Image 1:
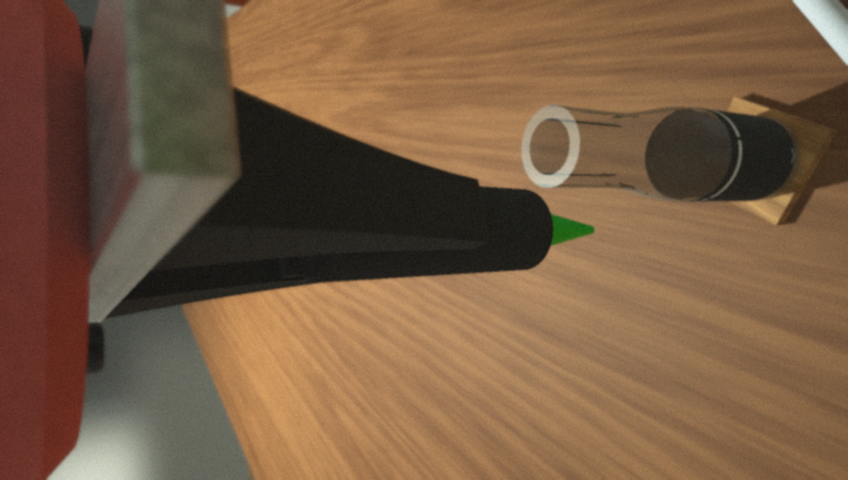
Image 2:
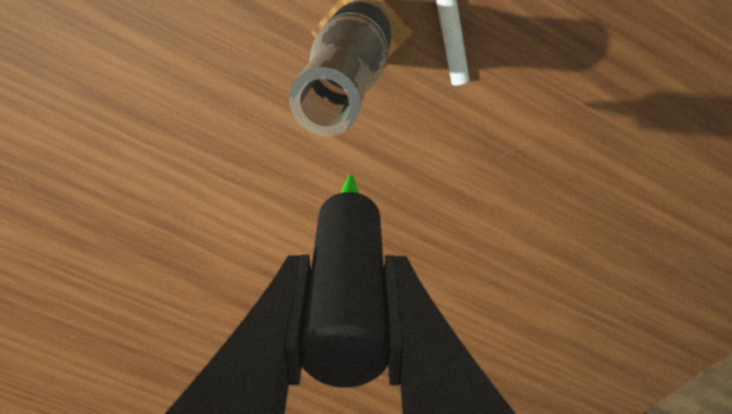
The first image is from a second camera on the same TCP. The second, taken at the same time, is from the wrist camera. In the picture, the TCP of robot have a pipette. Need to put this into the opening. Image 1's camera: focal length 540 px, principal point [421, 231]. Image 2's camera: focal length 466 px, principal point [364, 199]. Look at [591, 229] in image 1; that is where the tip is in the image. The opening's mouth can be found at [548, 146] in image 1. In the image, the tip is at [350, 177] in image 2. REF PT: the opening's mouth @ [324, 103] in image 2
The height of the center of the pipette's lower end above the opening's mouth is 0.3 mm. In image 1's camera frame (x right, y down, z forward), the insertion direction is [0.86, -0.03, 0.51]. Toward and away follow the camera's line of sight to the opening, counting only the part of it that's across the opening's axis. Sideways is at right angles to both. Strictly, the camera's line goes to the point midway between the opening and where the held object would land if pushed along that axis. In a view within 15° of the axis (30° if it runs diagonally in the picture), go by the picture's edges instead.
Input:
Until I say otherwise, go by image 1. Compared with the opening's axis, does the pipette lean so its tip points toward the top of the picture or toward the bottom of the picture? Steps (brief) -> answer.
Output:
Tip at [591, 229]
30 mm back along its center line: [505, 229]
If it were straight, that would be at [495, 234]
The difference has a component of 5.9 px toward the top of the picture
At about 4.6 px/mm, that's 5.9 / 4.6 = 1.3 mm
Its back end leans asin(1.3 / 30) = 2° that way, so its tip points toward the bottom of the picture
So: down
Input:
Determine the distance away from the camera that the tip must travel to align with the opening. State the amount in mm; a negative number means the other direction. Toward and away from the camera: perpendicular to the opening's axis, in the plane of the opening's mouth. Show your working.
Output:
Image 1: tip at [591, 229], opening at [548, 146]
Image 2: tip at [350, 177], opening at [324, 103]
Let g be the gap along the axis, d the offset away from image 1's camera, and s the offset downward in image 1
s ≈ 21.2 mm
In image 1 it looks -12.1 mm out along the axis: 0.72 g + 0.69 d - 0.07 s = -12.1
In image 2 it looks 19.0 mm across the axis (right is positive): -0.99 d + 0.15 s = 19.0
Solving: g = 0.6 mm, d = -16.0 mm
So: 16.0
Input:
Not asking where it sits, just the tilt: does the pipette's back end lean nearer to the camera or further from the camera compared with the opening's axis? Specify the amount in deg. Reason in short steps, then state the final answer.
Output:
If it were straight, the pipette would be seen about 42° from end-on
It's seen about 36° from end-on
Its back end leans 42 - 36 = 6° nearer to the camera, so its tip points further from the camera
So: 6 degrees nearer
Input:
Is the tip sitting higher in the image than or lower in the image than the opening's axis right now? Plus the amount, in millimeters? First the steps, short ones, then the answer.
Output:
Tip at [591, 229], opening at [548, 146]
Gap along the axis ≈ 0.3 mm
Pushed straight in, it lands at [591, 229]
Its miss has a component of 82.4 px toward the bottom of the picture
Scale that way ≈ 3.88 px/mm
Offset = 82.4 / 3.88 = 21.2 mm
So: 21.2 mm lower
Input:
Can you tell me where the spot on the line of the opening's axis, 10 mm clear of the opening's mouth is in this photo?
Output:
[520, 145]
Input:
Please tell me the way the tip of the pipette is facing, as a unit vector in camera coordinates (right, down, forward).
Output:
[0.80, 0.00, 0.60]
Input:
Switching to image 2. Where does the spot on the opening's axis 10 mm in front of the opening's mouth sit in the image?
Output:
[318, 114]
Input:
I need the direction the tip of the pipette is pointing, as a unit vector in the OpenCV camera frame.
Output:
[-0.01, -0.51, 0.86]
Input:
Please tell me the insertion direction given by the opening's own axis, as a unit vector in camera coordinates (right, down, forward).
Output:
[0.10, -0.52, 0.85]
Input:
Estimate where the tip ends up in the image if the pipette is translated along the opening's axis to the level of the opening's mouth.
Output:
[351, 177]
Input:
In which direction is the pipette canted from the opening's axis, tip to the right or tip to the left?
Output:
left
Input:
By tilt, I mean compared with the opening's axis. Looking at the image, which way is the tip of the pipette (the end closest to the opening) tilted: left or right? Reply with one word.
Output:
left
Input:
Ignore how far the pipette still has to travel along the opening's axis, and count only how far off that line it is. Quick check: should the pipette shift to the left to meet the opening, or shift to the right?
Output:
It should shift to the left.
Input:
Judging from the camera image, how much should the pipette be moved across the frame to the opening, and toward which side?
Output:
16.1 mm toward the left
